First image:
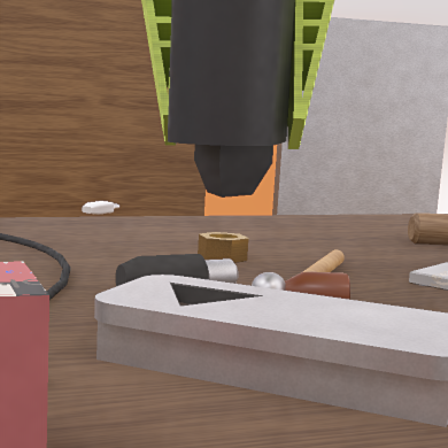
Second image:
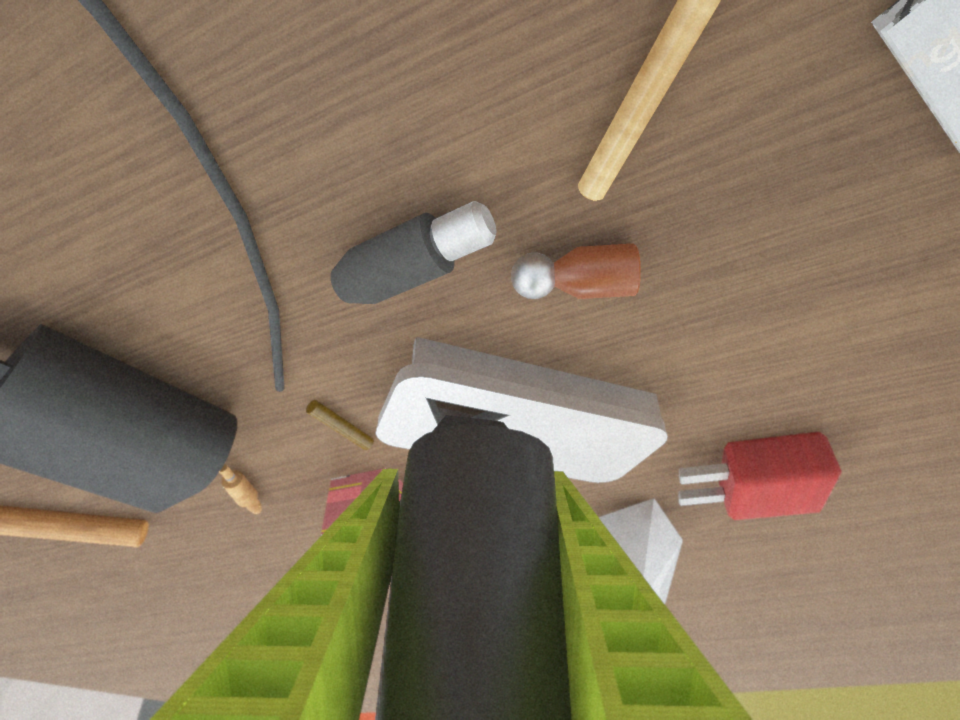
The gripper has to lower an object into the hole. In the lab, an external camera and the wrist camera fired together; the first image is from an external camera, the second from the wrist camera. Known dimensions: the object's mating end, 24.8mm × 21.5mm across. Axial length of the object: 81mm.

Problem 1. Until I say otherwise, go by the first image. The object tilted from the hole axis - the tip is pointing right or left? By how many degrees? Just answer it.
1° right

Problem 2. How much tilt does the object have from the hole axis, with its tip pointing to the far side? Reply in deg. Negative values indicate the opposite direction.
0

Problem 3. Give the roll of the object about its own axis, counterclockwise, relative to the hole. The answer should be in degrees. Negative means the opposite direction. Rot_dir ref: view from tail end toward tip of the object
10

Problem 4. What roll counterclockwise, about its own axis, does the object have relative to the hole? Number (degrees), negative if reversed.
10

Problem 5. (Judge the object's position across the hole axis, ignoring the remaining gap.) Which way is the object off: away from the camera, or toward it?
away

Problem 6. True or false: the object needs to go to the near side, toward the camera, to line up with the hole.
True
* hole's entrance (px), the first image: (204, 294)
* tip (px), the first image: (227, 194)
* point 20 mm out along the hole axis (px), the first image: (208, 222)
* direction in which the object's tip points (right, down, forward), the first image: [-0.03, 0.98, 0.20]
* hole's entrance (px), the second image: (460, 419)
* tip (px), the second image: (472, 426)
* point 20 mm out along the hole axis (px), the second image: (458, 475)
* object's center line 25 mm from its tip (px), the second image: (468, 522)
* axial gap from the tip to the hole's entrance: 23.8 mm
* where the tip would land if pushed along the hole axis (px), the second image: (473, 353)
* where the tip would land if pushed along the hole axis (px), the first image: (222, 270)
